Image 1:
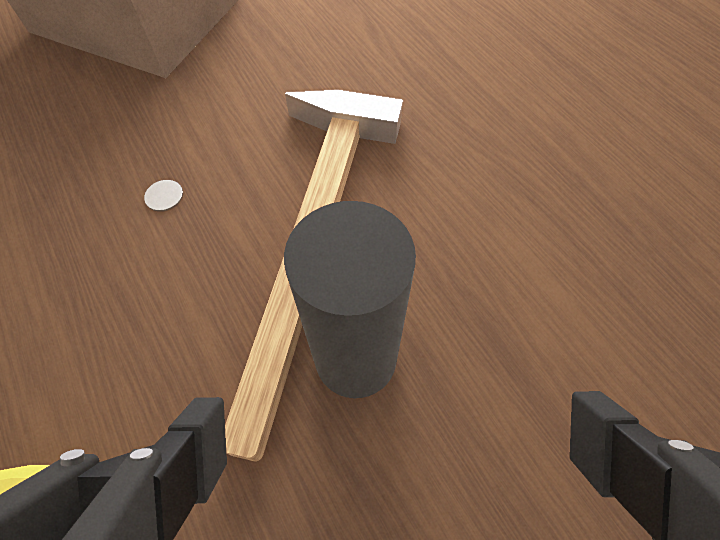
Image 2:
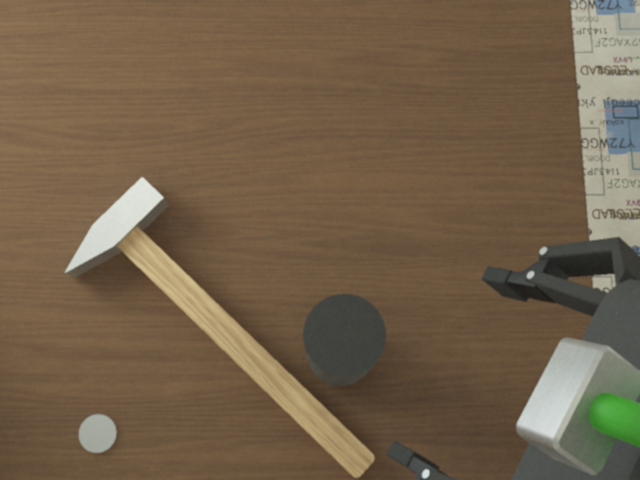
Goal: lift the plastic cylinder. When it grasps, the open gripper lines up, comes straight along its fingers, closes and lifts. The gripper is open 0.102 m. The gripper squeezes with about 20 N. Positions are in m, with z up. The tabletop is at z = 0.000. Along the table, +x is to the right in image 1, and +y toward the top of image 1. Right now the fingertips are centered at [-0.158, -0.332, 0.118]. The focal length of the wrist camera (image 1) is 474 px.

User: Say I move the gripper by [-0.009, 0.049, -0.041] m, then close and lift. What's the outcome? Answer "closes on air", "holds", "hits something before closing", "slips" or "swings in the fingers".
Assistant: holds

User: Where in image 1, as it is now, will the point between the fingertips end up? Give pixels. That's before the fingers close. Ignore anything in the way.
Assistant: [365, 326]
